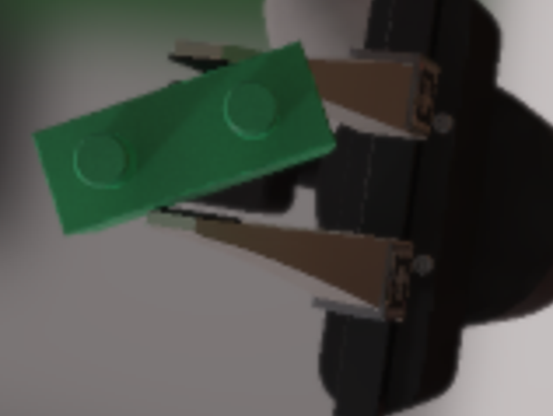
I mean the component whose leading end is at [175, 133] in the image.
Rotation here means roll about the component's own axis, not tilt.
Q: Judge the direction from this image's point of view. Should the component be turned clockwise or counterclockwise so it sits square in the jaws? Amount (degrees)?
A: clockwise, 28 deg
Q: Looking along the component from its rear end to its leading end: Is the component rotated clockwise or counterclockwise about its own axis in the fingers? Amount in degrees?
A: clockwise, 28 deg
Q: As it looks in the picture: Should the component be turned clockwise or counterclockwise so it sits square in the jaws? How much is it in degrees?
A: clockwise, 28 deg
